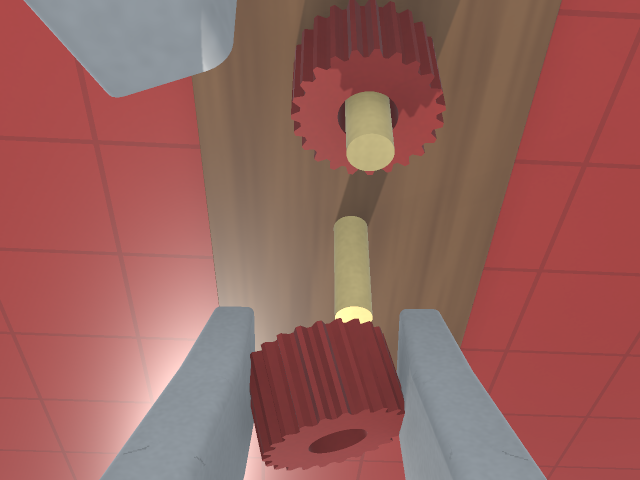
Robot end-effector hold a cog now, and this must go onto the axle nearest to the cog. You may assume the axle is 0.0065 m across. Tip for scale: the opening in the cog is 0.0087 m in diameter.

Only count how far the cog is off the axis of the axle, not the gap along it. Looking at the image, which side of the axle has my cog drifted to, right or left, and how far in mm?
Left, 6.4 mm
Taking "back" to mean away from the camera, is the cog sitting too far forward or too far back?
too far forward
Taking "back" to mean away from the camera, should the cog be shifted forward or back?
back
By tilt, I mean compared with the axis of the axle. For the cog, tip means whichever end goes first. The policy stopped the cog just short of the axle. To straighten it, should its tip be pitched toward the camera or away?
Its tip should be pitched away from the camera.
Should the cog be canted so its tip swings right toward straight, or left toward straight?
Right
